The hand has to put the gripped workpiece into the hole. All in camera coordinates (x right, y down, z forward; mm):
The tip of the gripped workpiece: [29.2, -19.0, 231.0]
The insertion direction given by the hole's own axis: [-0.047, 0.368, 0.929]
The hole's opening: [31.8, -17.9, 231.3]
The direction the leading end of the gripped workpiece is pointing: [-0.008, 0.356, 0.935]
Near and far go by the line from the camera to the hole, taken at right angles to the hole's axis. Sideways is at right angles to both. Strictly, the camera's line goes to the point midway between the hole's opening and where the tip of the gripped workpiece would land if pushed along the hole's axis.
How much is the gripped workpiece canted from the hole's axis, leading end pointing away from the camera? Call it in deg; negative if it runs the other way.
2
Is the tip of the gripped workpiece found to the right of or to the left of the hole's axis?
left
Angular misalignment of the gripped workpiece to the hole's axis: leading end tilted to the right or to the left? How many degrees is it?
right, 2°
